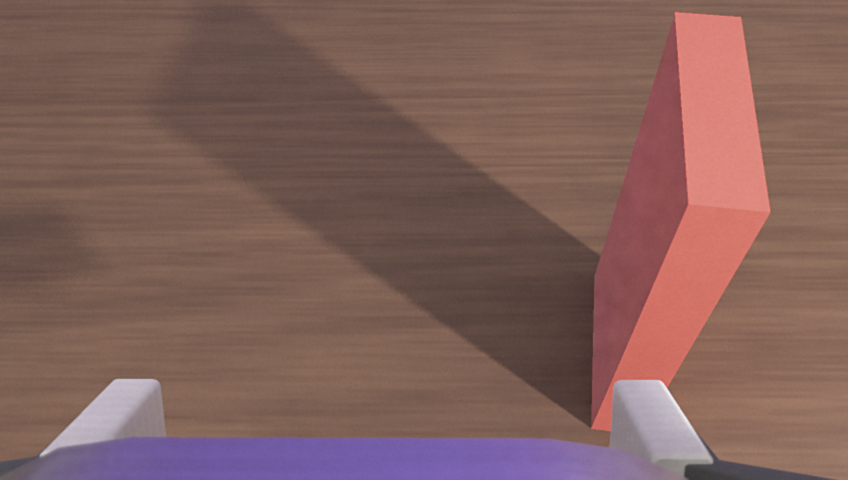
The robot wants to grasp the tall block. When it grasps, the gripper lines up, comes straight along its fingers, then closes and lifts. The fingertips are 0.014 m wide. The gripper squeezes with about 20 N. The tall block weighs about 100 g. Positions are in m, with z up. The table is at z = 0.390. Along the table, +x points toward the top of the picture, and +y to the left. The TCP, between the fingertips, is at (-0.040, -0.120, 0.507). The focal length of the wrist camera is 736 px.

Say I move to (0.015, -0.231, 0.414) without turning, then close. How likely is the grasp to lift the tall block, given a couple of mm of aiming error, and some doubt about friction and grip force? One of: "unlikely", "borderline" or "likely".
unlikely

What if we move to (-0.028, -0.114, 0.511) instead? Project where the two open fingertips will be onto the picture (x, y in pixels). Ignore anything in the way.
(141, 351) and (576, 351)

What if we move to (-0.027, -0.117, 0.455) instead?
(234, 452) and (552, 454)
